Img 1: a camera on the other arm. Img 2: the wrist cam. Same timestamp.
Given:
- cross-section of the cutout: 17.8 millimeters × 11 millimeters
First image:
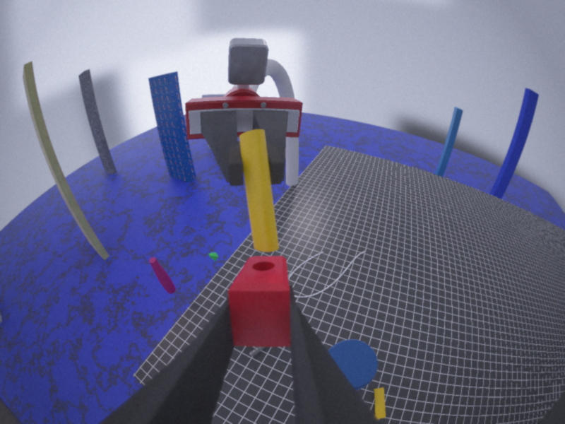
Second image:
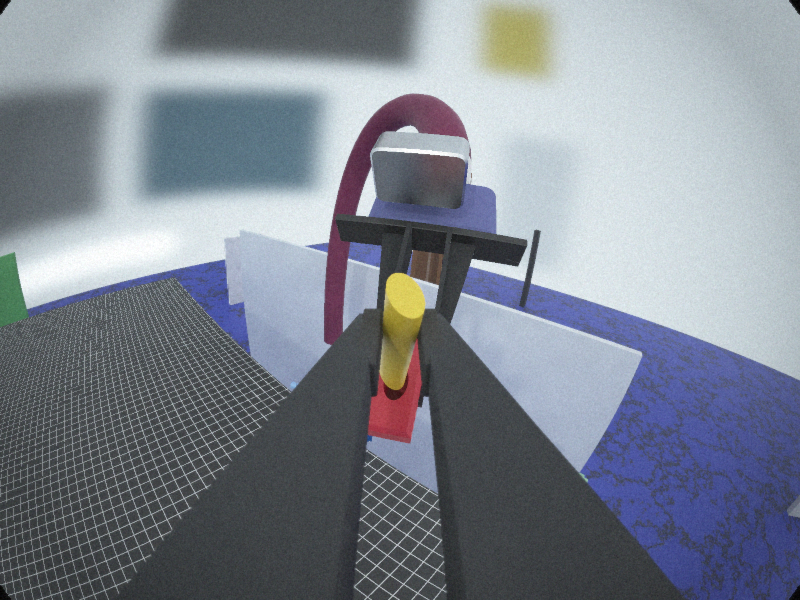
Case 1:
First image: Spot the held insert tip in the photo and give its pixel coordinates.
(266, 247)
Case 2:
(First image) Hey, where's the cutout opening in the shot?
(263, 265)
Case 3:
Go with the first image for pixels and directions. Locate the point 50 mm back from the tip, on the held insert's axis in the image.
(252, 141)
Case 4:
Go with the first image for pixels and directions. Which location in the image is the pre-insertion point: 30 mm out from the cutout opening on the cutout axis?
(261, 204)
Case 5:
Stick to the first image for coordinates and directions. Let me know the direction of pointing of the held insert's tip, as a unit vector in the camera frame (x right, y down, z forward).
[0.12, 0.98, 0.14]
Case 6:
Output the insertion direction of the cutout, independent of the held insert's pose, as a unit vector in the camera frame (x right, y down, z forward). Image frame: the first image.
[0.02, 1.00, 0.02]
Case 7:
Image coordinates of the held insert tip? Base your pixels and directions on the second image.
(391, 372)
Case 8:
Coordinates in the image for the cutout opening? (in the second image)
(396, 381)
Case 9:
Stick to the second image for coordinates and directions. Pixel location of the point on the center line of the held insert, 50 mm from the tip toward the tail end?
(404, 301)
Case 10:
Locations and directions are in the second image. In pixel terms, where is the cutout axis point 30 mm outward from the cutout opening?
(392, 358)
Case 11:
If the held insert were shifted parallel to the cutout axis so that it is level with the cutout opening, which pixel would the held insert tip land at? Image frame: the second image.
(393, 378)
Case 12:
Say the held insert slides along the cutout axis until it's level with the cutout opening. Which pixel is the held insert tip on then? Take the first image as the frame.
(266, 266)
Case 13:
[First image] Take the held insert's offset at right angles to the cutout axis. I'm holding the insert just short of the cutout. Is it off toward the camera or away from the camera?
It's off toward the camera.
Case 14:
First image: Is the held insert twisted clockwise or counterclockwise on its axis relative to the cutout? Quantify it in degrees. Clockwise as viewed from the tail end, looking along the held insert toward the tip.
Counterclockwise, 31 degrees
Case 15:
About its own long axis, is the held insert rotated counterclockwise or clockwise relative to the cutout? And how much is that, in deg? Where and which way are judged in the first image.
Counterclockwise, 31 degrees
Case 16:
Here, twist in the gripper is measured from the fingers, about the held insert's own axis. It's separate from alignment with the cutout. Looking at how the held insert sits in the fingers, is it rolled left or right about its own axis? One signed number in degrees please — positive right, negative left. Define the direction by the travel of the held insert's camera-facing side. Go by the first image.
19
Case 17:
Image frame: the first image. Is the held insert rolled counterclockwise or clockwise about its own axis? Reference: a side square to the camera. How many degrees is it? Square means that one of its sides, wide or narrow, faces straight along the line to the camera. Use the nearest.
Counterclockwise, 25 degrees
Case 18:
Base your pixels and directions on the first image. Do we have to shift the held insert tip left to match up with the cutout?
Yes
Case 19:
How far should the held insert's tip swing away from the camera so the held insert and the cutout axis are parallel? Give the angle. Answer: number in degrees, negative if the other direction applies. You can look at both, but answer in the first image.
-6
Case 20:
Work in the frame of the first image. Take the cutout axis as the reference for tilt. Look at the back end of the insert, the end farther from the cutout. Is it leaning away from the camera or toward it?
Toward it
